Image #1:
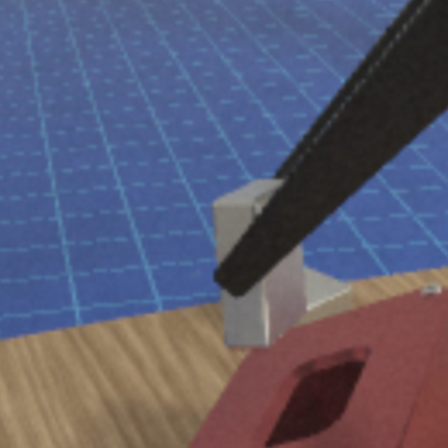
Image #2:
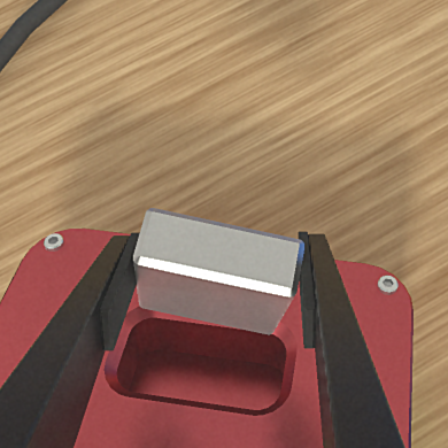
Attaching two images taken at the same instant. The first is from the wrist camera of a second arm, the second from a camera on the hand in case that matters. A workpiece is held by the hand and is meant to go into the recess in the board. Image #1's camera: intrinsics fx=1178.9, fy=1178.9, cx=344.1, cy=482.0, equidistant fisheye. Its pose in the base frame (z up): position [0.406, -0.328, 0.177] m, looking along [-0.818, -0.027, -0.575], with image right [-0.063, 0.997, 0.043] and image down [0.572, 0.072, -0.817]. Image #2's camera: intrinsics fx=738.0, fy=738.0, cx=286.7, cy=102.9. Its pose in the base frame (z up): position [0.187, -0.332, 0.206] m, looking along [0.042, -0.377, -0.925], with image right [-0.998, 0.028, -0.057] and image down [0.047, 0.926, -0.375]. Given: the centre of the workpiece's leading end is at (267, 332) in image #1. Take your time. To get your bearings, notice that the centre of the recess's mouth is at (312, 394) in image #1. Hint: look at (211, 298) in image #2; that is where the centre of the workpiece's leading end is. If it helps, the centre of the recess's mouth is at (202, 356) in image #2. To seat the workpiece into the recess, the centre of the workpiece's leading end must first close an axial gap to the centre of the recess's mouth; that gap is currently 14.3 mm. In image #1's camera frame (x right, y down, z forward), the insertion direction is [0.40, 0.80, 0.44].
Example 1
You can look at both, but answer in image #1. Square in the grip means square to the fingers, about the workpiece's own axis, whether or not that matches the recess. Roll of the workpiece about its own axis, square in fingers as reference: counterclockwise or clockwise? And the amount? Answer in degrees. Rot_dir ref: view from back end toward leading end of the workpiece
clockwise, 10.7 degrees
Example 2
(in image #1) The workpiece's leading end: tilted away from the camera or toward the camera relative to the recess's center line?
toward
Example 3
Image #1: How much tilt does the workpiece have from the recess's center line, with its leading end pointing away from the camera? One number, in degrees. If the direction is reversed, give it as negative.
-1.5
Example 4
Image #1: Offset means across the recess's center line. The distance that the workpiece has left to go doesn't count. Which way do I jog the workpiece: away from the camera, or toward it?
toward
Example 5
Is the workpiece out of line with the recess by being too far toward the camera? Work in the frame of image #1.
No
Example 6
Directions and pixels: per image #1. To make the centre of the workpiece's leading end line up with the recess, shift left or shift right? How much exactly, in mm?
right, 2.4 mm
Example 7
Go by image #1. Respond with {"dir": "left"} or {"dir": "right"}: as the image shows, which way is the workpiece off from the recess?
{"dir": "left"}
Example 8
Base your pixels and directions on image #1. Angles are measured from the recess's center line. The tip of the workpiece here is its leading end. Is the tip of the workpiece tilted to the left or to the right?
The tip is tilted to the left.
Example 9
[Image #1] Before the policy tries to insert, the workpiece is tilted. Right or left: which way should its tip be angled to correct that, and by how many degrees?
Right, 20.7 degrees
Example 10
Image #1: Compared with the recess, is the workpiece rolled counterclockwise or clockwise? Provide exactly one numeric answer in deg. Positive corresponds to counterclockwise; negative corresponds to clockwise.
-0.1
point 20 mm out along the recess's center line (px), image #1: (268, 305)
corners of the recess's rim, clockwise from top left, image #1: (297, 367), (365, 346), (329, 426), (254, 447)
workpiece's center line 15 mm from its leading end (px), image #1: (261, 256)
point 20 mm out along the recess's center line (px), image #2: (194, 295)
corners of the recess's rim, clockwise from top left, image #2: (134, 309), (289, 330), (277, 408), (108, 383)
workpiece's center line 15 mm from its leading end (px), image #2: (215, 274)
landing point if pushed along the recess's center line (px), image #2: (215, 340)
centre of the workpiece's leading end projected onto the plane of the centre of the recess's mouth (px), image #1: (298, 394)
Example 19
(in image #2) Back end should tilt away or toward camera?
away
